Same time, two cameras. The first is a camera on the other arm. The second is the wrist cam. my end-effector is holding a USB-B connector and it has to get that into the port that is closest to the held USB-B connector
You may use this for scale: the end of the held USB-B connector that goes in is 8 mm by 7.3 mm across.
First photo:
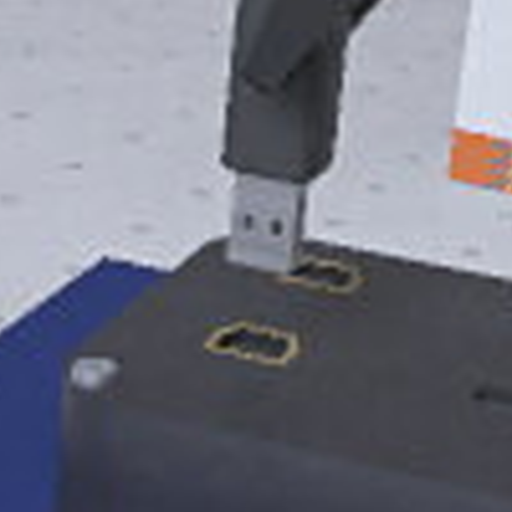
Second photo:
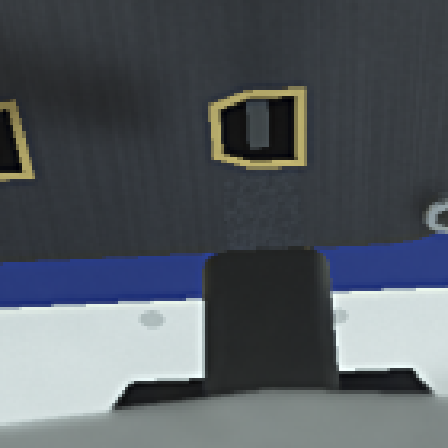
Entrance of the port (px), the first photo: [255, 342]
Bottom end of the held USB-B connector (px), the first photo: [266, 260]
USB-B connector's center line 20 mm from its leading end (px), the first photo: [284, 102]
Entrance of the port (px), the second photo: [258, 130]
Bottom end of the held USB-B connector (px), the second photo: [261, 199]
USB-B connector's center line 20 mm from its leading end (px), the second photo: [270, 355]
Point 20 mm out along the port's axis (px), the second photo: [265, 269]
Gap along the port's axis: 11 mm
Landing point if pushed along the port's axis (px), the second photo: [258, 127]
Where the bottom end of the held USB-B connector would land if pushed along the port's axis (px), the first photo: [257, 343]
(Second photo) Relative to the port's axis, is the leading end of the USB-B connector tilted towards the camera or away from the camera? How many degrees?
0°
